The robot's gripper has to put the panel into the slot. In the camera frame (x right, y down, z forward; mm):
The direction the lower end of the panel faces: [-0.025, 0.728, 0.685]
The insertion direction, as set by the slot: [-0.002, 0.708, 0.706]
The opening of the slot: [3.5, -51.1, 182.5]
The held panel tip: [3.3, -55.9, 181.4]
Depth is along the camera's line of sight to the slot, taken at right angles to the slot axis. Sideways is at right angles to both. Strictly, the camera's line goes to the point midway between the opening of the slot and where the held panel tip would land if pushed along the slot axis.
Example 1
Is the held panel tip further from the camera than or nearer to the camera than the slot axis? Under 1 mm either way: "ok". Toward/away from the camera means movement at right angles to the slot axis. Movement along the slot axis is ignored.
Further
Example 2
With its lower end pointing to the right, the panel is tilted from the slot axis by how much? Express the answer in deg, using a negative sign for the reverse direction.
-1
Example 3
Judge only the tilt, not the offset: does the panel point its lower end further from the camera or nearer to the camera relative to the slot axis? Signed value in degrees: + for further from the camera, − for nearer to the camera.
-2
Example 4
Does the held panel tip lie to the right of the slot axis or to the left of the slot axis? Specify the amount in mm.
0 mm
